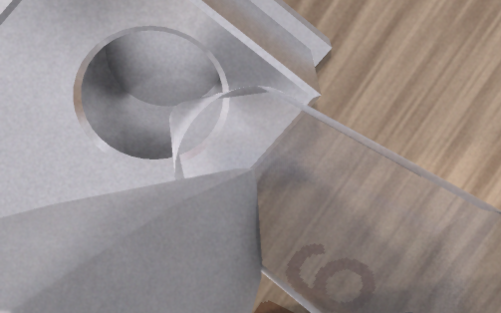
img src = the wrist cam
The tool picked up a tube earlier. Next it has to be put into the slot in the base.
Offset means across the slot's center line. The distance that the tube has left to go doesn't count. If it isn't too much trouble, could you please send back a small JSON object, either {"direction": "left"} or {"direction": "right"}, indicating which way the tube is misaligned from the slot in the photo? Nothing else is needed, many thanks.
{"direction": "right"}

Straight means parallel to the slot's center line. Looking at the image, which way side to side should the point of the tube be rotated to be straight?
Right

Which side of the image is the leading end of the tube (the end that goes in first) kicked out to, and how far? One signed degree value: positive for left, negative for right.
28°

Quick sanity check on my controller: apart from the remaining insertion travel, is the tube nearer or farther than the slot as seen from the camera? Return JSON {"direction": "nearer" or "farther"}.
{"direction": "nearer"}
